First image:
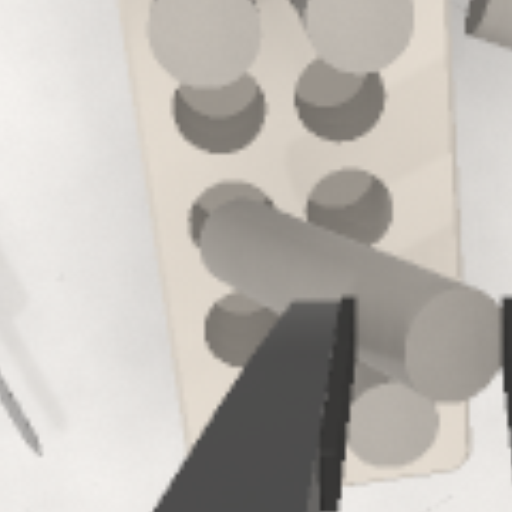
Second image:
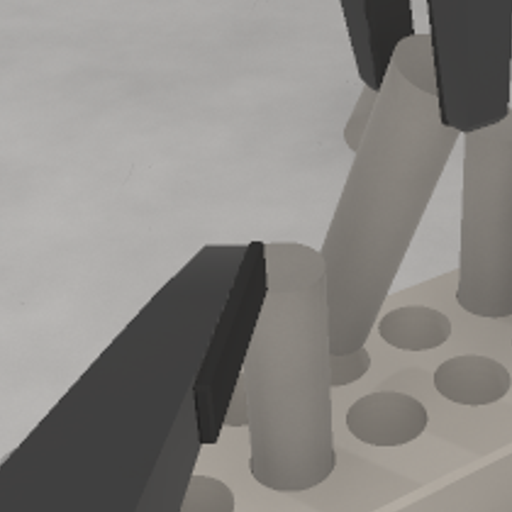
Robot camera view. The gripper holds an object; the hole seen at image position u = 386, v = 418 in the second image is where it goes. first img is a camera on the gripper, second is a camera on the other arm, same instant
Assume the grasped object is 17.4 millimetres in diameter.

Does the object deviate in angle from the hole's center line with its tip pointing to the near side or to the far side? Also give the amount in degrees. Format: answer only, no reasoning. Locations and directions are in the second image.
16° to the far side

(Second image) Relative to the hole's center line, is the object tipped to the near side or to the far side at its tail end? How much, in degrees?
16° to the near side

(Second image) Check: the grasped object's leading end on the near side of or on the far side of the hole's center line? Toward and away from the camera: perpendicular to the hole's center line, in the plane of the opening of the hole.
Far side

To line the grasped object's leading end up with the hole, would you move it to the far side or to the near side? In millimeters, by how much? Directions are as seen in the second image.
19.9 mm to the near side

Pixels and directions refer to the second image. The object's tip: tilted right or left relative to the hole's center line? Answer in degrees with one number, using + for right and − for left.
-15

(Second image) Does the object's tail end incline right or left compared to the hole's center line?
Right

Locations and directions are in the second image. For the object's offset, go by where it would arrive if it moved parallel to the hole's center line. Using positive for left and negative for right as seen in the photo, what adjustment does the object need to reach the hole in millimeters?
-12.1 mm

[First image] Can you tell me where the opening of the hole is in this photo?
(349, 210)

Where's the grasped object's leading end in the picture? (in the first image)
(240, 241)

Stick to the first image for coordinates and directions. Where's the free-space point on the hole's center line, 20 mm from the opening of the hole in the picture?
(361, 242)

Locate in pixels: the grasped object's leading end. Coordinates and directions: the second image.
(332, 325)

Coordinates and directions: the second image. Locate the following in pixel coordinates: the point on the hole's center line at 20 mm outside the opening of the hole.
(386, 349)

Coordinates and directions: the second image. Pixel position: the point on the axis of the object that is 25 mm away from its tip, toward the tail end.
(359, 258)

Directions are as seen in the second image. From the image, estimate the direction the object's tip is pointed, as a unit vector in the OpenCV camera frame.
[-0.32, 0.64, 0.70]

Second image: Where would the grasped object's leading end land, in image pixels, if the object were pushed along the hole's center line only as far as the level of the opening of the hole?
(334, 364)

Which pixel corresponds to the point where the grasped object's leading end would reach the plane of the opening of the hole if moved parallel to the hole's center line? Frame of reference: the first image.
(238, 223)
